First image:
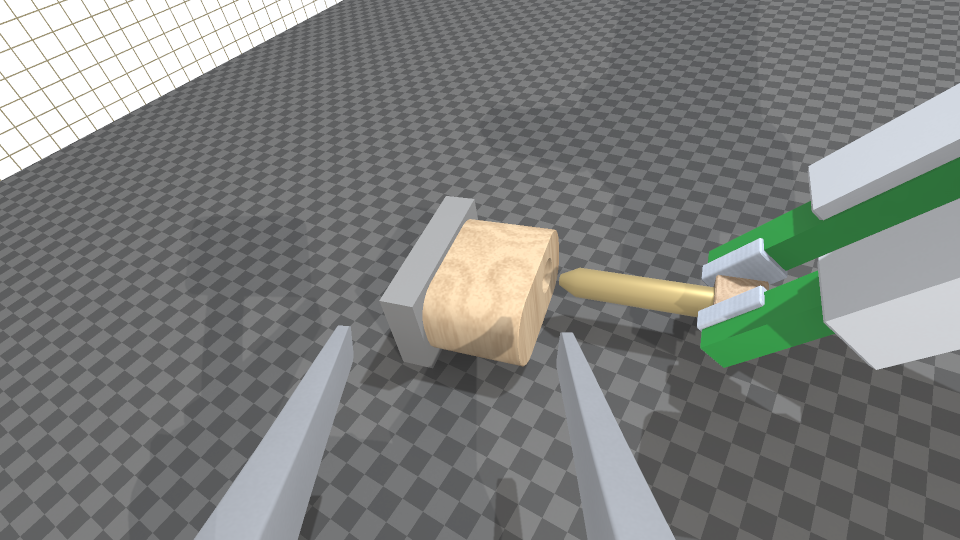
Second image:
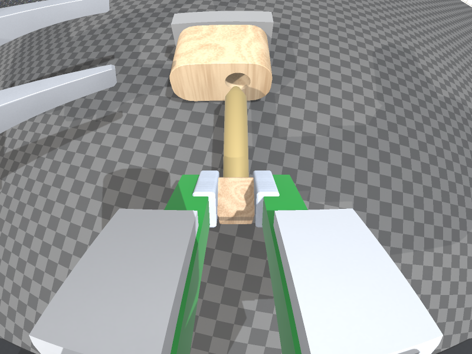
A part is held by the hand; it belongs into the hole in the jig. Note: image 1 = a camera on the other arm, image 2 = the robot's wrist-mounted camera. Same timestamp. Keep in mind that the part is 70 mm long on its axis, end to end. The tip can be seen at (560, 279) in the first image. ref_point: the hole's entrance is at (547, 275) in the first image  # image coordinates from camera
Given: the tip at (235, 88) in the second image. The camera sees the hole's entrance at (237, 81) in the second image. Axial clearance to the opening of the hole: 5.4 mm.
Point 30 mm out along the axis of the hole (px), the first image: (626, 287)
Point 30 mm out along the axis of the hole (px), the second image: (238, 126)
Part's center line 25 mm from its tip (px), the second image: (235, 127)
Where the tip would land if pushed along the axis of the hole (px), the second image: (235, 81)
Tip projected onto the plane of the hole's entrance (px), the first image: (546, 277)

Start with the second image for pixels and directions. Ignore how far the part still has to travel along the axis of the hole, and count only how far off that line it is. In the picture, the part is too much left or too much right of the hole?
Too much left

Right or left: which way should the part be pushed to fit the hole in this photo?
It should be pushed to the right.

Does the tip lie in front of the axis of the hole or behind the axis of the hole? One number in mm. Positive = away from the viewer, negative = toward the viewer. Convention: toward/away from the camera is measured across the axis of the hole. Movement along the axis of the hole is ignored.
0

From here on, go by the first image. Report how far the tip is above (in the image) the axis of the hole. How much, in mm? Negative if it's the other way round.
-1

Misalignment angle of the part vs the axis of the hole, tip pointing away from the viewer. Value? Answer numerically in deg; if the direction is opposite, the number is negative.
0
